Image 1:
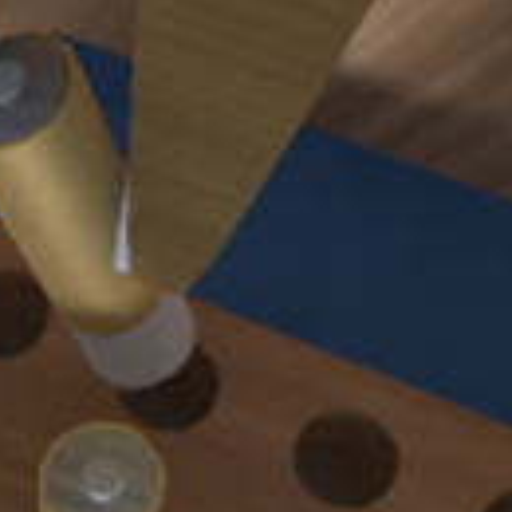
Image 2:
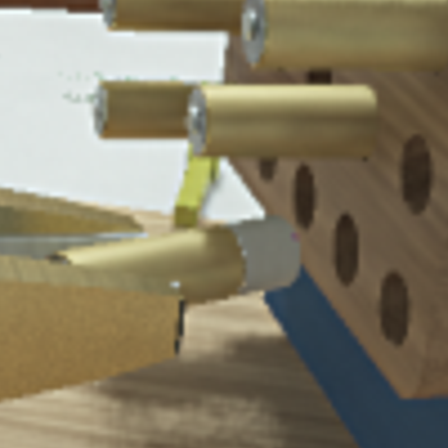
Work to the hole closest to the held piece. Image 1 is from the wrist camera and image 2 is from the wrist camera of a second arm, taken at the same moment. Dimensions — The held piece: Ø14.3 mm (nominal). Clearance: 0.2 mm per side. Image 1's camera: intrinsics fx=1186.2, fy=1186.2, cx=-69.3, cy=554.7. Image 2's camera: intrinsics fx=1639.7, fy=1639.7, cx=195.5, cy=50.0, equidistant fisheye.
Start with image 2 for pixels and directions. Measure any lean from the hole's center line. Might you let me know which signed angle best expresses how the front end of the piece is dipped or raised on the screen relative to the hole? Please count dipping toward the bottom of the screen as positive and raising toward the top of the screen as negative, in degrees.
-8°
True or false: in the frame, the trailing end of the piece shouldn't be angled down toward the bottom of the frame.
True
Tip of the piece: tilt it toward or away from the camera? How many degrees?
Toward, 20°
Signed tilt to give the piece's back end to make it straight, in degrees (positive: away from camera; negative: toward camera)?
+20°
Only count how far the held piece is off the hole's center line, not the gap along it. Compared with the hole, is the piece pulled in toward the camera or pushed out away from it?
Pulled in
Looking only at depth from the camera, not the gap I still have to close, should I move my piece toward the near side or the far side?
Toward the far side.
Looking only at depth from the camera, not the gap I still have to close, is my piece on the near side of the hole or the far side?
It's on the near side.
